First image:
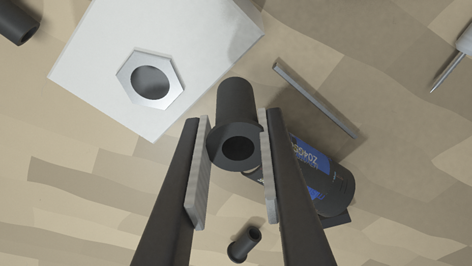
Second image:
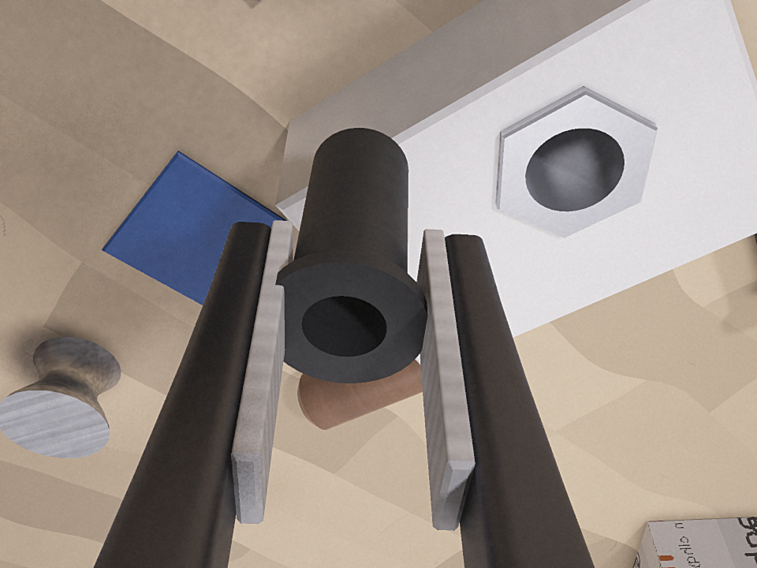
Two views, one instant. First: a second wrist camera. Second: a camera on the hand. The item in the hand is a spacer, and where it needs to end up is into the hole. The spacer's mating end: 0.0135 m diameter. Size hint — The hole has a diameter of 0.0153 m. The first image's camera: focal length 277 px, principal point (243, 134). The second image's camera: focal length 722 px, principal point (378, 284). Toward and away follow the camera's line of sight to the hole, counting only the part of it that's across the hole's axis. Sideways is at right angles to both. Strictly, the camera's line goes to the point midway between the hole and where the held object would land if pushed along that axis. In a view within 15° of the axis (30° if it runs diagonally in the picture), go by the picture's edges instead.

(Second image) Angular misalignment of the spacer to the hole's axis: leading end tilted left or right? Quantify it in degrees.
2° right

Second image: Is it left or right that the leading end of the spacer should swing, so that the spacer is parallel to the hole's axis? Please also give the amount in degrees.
2° left

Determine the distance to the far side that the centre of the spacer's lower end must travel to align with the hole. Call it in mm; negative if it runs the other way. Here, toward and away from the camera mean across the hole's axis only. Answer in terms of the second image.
14.4

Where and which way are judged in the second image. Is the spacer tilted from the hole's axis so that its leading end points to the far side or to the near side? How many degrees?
1° to the far side

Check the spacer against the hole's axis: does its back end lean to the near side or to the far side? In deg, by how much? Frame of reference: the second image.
1° to the near side
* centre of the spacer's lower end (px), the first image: (235, 93)
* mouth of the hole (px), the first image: (150, 83)
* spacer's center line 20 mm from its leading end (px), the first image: (236, 125)
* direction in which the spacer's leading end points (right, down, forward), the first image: [-0.05, -0.61, 0.79]
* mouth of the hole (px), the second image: (574, 171)
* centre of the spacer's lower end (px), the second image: (360, 170)
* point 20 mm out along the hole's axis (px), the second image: (605, 252)
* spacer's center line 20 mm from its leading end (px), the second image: (351, 261)
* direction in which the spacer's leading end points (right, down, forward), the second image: [0.04, -0.66, 0.75]
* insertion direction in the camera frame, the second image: [-0.01, -0.66, 0.75]
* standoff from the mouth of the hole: 9.6 mm
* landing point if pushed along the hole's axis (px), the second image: (361, 136)
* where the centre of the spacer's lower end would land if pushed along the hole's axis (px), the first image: (235, 81)
